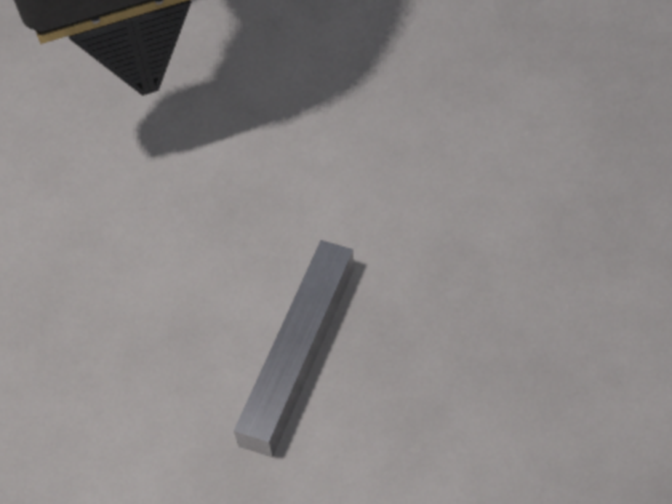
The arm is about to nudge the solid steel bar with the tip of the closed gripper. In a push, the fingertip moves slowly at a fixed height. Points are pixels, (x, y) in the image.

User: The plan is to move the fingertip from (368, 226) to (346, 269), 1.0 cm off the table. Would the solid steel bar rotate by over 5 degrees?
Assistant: No
